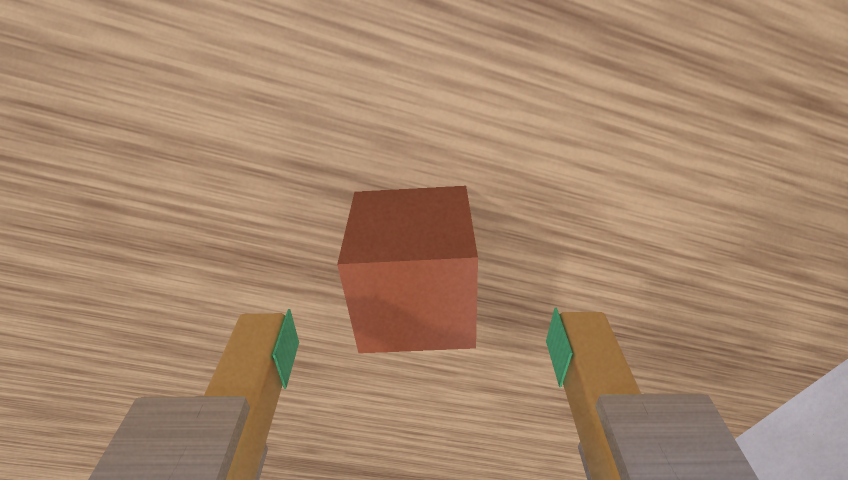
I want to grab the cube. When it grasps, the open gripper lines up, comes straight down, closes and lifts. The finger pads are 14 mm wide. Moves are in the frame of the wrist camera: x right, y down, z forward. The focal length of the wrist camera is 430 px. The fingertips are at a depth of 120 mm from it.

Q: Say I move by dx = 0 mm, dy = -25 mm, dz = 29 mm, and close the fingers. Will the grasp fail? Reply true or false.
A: false

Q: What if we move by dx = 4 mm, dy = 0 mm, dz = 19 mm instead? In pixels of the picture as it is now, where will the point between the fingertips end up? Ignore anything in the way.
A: (435, 313)

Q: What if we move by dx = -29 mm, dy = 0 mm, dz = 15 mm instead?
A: (329, 315)

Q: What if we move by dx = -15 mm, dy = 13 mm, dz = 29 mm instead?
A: (380, 348)

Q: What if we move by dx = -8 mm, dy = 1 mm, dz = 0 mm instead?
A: (395, 328)

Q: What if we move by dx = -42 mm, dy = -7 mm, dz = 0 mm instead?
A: (270, 300)

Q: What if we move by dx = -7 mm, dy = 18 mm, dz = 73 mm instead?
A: (407, 332)
